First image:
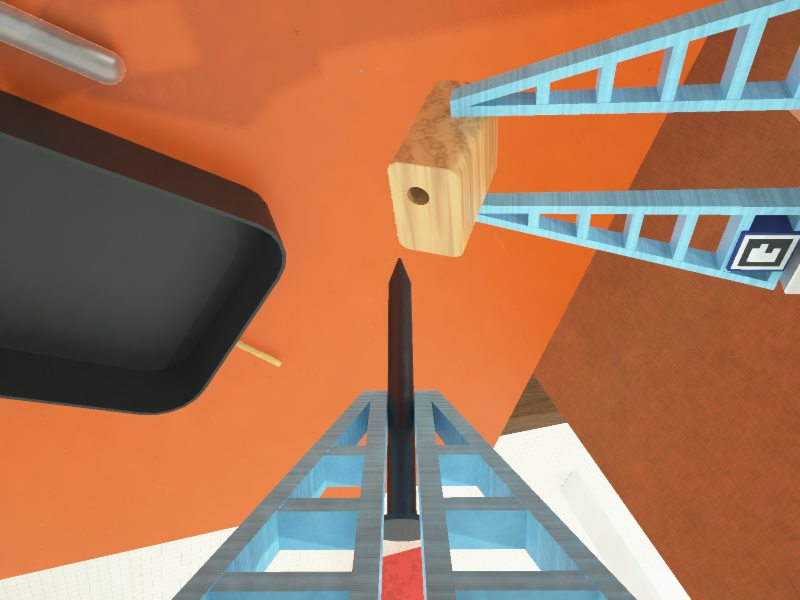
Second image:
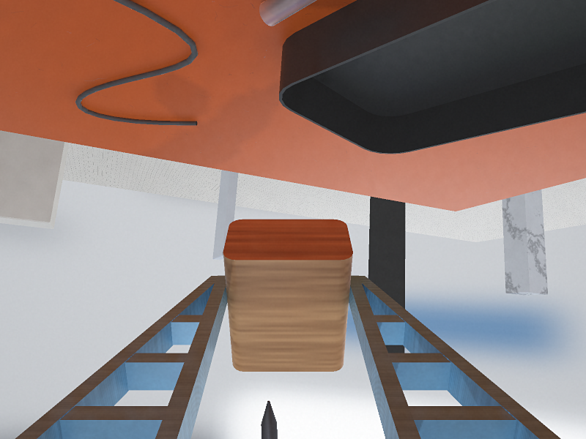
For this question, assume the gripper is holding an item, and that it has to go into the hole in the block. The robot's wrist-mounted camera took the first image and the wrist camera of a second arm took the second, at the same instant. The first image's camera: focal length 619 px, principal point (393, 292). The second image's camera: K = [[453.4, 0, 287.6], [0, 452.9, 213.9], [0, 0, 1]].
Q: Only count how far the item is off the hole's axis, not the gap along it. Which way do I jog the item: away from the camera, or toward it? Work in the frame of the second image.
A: away

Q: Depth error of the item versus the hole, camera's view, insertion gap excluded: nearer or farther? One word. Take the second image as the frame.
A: nearer

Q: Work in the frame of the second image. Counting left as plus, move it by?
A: -0.8 mm

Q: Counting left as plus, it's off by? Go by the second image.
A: 0.8 mm

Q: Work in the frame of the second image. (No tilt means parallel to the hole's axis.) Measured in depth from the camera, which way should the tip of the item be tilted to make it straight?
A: Toward the camera

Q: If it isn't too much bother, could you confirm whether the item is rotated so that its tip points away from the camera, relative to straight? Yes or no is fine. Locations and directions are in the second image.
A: Yes
